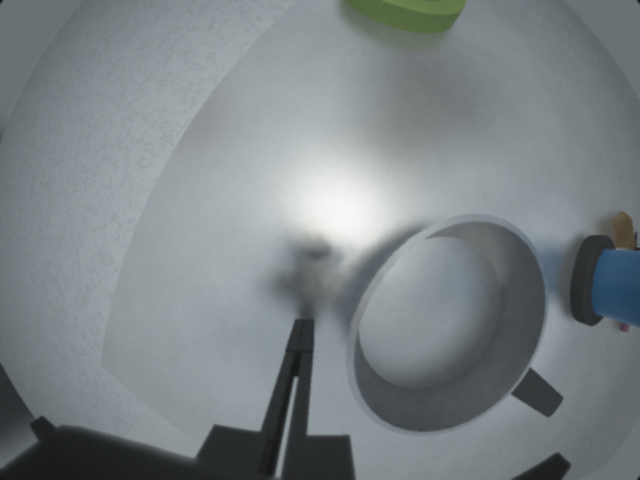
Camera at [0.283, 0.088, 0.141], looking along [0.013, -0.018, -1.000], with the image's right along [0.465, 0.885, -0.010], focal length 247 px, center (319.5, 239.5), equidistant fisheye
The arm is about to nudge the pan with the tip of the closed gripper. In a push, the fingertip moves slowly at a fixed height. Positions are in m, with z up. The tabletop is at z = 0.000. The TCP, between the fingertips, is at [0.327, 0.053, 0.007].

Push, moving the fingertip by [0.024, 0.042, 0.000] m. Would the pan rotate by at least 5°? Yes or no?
No

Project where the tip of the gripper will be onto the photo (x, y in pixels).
[387, 331]
